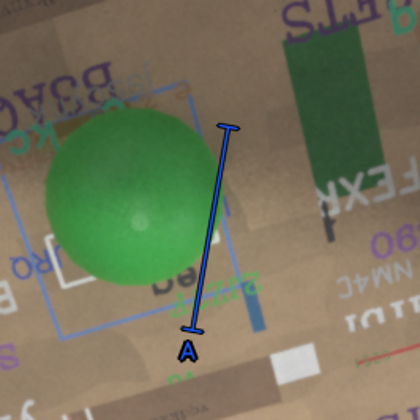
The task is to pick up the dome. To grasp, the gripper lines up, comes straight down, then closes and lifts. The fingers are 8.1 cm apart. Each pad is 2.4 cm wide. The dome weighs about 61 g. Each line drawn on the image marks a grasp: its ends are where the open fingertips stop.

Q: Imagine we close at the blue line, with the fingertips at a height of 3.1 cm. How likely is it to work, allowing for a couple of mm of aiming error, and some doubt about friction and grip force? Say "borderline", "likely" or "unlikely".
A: unlikely
